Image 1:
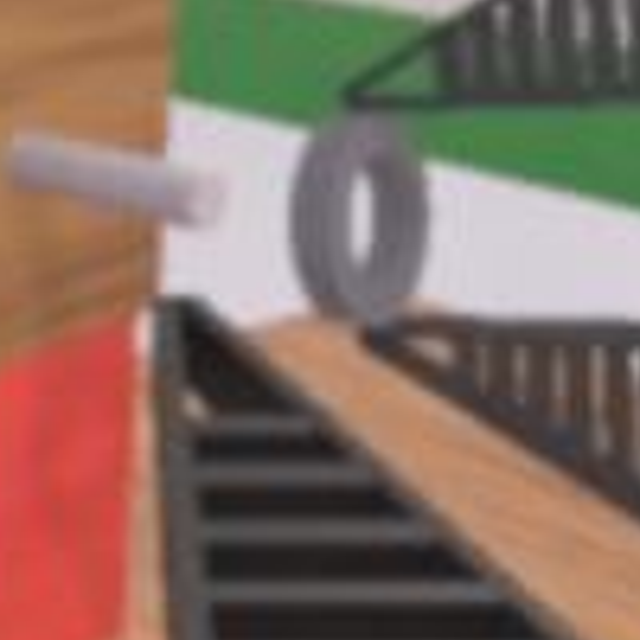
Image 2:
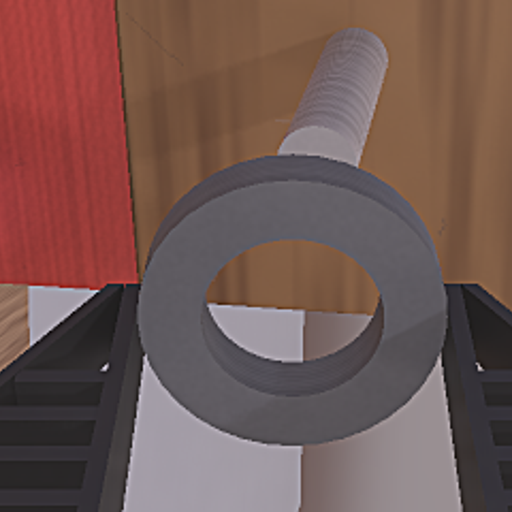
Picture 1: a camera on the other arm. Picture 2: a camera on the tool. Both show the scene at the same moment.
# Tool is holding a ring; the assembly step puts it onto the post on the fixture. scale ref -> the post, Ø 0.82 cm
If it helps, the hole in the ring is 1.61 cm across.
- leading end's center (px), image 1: [341, 217]
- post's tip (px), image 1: [210, 202]
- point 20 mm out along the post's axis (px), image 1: [345, 231]
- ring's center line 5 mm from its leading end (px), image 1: [376, 218]
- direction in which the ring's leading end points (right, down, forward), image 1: [-0.78, -0.02, 0.62]
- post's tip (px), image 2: [316, 163]
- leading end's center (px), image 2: [292, 288]
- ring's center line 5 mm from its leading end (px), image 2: [292, 316]
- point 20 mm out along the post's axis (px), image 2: [282, 256]
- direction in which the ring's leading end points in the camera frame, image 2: [0.00, -0.45, 0.89]
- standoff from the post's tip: 0.0166 m
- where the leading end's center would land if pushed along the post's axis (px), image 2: [319, 209]
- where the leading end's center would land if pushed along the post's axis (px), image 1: [232, 193]

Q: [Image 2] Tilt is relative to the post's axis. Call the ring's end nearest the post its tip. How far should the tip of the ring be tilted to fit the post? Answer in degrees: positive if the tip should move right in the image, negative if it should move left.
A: +9°

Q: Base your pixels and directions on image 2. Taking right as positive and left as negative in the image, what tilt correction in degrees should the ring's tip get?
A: 9°

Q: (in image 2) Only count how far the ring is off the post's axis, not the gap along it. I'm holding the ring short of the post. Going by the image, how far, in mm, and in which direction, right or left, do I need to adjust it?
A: 1.8 mm, left

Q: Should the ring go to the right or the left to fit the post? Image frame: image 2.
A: It should go to the left.

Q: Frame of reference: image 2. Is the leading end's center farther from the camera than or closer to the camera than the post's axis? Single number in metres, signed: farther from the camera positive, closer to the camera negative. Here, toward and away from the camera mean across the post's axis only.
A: +0.0048

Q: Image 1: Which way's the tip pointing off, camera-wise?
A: Away from the camera.

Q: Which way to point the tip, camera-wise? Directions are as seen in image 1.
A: Toward the camera.

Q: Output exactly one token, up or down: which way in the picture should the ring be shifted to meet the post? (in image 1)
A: down

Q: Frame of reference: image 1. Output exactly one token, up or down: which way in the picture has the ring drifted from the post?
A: up
